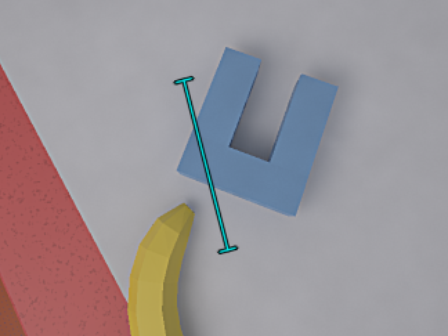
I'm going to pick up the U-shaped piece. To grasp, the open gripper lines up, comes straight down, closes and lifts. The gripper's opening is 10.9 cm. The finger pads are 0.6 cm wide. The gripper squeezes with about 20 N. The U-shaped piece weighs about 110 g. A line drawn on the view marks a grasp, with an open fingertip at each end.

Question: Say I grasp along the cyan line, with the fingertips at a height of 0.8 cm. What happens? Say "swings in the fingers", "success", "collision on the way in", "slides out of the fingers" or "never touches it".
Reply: slides out of the fingers
